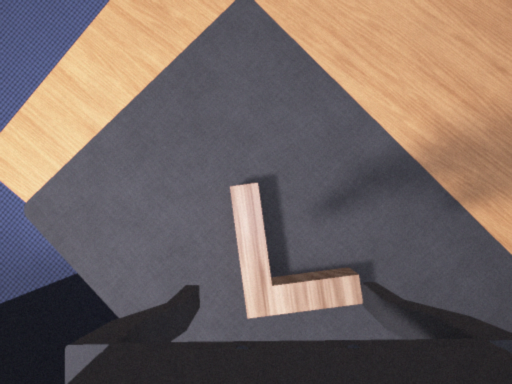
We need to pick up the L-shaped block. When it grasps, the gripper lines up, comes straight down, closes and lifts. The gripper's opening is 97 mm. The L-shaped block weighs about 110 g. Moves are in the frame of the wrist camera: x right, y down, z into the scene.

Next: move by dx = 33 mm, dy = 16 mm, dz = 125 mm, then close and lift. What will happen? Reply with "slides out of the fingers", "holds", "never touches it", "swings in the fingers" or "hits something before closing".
hits something before closing

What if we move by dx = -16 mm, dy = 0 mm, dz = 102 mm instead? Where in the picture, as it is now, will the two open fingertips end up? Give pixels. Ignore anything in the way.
(205, 255) and (303, 253)

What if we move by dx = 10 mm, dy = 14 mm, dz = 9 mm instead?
(218, 312) and (372, 310)

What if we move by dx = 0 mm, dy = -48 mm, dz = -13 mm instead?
(194, 220) and (371, 216)

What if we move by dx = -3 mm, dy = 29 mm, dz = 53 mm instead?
(209, 306) and (331, 304)

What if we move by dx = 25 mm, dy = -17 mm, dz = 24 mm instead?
(243, 257) and (384, 255)

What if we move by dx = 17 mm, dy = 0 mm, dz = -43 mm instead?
(218, 335) and (442, 333)

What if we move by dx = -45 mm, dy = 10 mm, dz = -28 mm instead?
(95, 339) and (292, 337)

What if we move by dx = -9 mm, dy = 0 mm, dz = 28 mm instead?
(195, 280) and (332, 278)
